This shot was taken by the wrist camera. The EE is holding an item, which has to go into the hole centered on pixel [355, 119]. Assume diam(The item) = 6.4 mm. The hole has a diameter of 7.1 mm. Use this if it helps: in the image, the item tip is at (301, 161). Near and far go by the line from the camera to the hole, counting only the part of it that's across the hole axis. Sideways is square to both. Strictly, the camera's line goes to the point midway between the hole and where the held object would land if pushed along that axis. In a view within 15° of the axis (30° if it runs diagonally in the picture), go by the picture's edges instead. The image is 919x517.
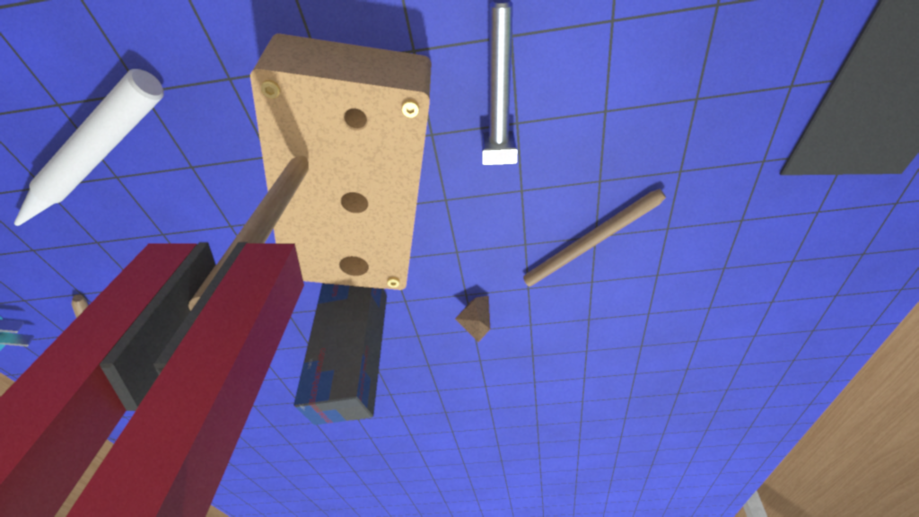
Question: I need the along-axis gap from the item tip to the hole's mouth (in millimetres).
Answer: 1.7 mm
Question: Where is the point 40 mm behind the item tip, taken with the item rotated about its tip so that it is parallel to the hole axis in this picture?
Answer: (271, 248)
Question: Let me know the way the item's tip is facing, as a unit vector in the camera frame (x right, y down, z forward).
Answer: [0.00, -0.57, 0.82]
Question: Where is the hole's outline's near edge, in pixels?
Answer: (358, 109)
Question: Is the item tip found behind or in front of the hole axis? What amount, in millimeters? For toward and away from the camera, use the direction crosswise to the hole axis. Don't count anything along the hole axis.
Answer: Behind, 21.4 mm
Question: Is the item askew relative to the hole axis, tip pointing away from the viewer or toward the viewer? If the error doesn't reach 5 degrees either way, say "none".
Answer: Away
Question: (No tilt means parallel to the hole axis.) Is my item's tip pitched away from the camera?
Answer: Yes.
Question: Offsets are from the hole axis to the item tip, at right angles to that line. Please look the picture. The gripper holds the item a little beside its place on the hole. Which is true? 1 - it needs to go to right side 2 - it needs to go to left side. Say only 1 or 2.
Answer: 1
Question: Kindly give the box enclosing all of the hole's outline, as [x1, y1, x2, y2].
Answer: [343, 108, 366, 129]
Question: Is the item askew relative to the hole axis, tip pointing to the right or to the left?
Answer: Right
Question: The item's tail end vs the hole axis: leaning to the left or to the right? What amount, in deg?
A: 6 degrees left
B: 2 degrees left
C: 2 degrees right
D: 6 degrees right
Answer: A
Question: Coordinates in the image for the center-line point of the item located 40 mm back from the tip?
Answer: (261, 223)
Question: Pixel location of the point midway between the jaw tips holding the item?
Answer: (230, 262)
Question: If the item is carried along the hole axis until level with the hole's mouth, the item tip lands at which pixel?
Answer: (302, 158)
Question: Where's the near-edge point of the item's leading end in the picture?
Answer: (303, 156)
